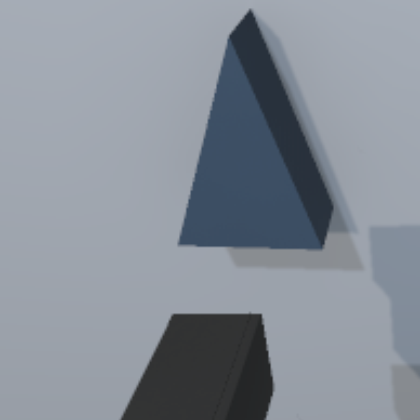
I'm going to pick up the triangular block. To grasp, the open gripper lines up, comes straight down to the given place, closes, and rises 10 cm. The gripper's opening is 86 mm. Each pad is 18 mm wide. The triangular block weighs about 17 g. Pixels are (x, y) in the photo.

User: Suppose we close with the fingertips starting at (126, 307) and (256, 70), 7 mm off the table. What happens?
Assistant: A finger hits the triangular block on the way in.
